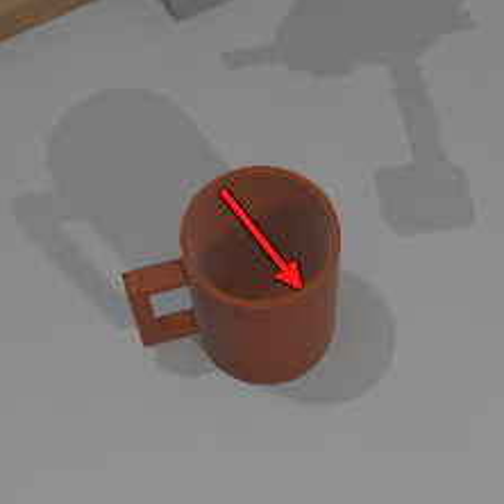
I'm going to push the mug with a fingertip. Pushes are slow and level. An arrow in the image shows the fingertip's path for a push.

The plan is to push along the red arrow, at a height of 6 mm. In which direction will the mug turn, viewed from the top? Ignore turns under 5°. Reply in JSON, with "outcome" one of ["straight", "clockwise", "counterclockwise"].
{"outcome": "clockwise"}
